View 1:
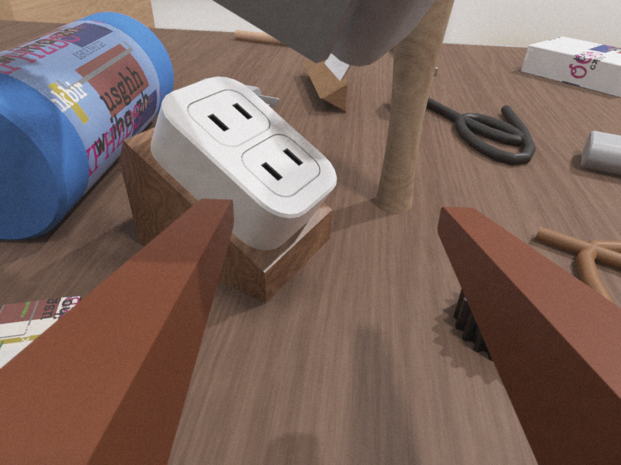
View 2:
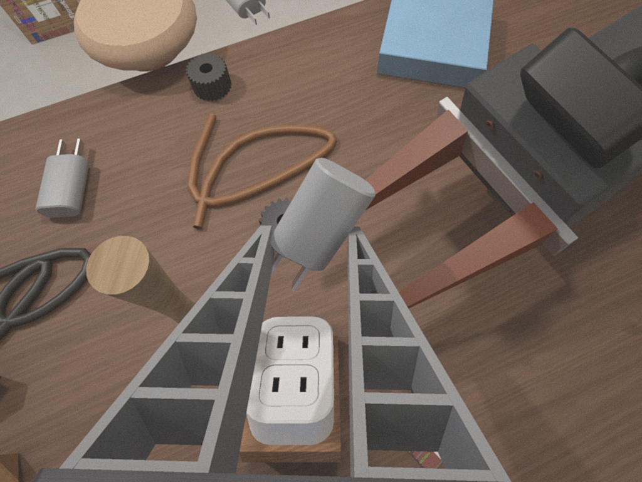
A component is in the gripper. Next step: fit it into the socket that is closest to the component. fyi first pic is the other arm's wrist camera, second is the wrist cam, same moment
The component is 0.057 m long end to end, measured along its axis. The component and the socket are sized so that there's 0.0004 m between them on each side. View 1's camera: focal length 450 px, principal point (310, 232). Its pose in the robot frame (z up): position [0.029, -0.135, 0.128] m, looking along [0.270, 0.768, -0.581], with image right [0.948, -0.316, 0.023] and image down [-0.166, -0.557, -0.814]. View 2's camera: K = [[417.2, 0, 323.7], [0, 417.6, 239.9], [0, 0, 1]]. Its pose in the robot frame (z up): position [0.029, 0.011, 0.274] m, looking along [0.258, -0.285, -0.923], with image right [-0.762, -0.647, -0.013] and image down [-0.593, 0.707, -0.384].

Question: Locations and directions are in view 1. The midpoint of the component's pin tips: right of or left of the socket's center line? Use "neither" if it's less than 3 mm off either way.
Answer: neither
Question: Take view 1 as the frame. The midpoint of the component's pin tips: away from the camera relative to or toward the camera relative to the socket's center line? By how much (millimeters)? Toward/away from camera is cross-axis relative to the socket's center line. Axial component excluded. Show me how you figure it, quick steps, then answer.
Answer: View 1: tip at (350, 58), socket at (282, 163)
View 2: tip at (280, 281), socket at (292, 341)
Let g be the gap along the axis, d the offset away from view 1's camera, and s the offset to the right in view 1
s ≈ 0.9 mm
In view 1 it looks 34.4 mm out along the axis: 0.77 g + 0.64 d = 34.4
In view 2 it looks -3.1 mm across the axis (right is positive): -0.99 d - 0.14 s = -3.1
Solving: g = 42.2 mm, d = 3.0 mm
So: 3.0 mm away
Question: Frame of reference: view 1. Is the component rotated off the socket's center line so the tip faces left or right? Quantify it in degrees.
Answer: 1° right
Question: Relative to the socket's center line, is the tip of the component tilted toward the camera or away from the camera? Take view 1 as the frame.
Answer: away
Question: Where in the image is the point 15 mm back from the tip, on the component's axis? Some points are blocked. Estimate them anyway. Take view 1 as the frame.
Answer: (368, 26)
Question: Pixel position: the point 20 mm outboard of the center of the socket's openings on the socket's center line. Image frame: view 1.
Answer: (308, 120)
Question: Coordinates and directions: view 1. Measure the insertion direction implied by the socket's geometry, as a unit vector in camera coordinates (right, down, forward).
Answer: [-0.44, 0.55, 0.71]
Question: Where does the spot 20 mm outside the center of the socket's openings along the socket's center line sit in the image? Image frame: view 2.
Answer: (290, 315)
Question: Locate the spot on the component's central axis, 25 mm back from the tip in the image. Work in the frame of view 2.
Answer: (307, 238)
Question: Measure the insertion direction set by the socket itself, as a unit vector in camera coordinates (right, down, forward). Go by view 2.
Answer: [0.01, 0.79, 0.62]
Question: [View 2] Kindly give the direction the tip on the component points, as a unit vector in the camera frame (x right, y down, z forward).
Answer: [-0.50, 0.75, 0.43]
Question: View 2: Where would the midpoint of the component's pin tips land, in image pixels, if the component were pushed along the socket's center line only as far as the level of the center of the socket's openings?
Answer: (286, 341)
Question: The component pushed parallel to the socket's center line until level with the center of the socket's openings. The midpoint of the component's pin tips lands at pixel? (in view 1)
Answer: (288, 160)
